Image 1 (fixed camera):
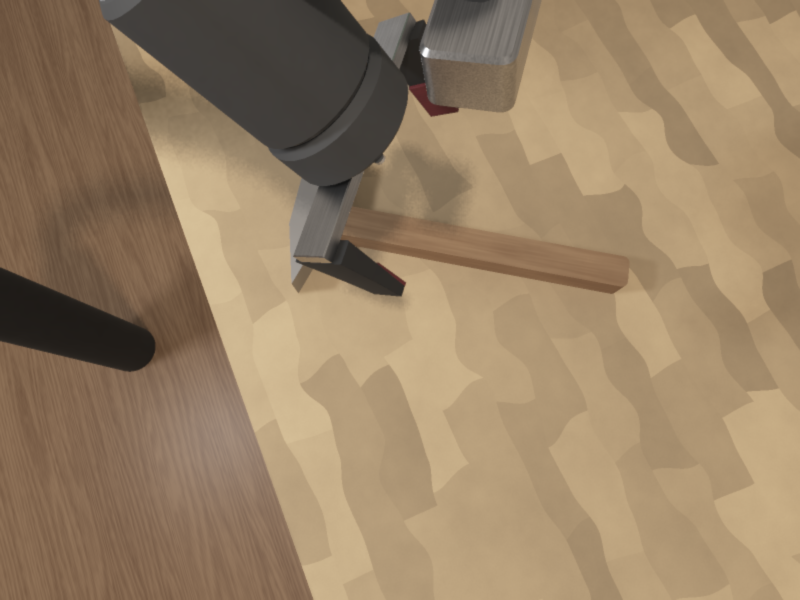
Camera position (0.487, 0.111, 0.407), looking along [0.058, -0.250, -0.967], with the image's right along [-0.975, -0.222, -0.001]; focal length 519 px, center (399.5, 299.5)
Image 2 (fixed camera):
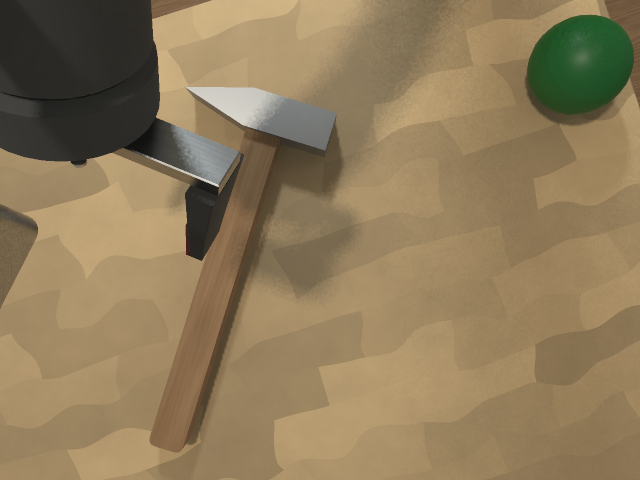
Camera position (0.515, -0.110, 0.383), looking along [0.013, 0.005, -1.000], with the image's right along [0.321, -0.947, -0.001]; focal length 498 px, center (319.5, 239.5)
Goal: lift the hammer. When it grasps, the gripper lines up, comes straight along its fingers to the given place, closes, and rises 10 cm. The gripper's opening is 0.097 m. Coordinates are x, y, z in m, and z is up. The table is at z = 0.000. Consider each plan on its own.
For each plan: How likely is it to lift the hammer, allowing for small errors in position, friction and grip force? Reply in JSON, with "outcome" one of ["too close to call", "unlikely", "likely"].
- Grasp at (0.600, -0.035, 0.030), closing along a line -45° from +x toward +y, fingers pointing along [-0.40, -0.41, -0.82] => {"outcome": "unlikely"}
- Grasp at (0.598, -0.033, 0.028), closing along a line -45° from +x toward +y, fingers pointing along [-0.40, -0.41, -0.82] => {"outcome": "unlikely"}
